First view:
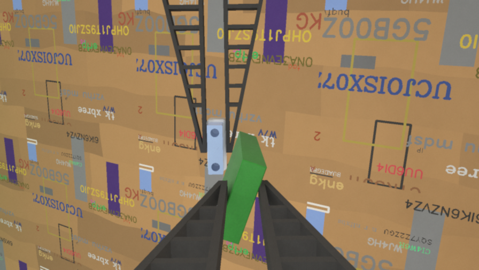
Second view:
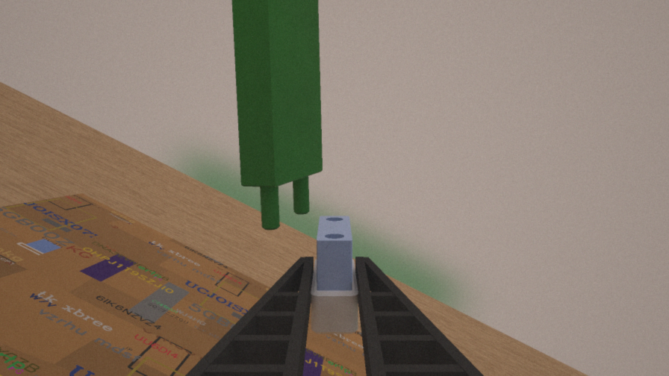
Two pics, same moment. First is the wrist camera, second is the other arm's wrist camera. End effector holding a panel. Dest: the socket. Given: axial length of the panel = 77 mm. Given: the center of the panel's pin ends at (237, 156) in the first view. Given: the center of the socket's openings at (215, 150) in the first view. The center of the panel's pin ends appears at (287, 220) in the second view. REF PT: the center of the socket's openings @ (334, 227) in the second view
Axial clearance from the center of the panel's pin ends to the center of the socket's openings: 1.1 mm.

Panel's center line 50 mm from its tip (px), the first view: (239, 181)
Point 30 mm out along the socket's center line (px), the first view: (210, 162)
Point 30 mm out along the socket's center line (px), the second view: (334, 116)
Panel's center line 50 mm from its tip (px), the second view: (280, 36)
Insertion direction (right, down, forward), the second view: [0.00, 0.99, 0.15]
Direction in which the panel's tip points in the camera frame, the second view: [0.02, 0.99, 0.15]
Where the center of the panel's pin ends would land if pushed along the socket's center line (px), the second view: (287, 224)
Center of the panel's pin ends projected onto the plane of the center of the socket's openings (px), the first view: (237, 155)
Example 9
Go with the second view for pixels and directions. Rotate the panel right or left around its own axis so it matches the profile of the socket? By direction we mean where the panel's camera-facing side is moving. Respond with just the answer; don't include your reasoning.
Right
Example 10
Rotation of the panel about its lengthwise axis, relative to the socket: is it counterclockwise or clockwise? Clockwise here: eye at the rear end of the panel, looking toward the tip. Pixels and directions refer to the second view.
Clockwise
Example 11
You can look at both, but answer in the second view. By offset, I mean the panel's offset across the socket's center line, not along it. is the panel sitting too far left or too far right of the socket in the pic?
too far left
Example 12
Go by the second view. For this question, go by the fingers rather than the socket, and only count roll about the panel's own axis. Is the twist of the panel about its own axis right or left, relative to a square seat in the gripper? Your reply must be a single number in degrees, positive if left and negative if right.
20
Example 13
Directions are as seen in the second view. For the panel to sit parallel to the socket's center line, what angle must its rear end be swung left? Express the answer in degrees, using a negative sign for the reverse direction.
-1
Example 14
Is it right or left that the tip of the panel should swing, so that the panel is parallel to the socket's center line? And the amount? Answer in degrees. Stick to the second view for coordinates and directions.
Left, 1°
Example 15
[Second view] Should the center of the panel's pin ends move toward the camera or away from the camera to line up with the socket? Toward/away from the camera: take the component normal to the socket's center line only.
Toward
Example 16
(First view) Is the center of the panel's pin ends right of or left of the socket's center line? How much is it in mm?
Right, 13.3 mm
